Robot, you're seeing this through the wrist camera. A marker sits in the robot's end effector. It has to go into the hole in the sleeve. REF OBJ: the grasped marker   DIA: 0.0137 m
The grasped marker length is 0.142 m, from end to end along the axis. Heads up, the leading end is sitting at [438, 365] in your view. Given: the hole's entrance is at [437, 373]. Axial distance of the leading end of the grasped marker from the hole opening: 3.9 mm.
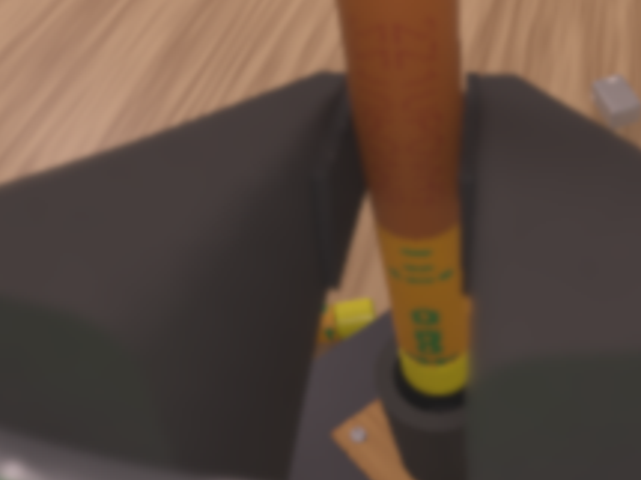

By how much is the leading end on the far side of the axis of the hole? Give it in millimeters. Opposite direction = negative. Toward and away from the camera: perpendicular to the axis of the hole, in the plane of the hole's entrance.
0.2
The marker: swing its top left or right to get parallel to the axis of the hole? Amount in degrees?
0 degrees
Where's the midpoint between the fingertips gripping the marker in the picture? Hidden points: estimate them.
[418, 122]
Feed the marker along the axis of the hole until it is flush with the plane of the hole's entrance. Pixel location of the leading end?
[439, 372]
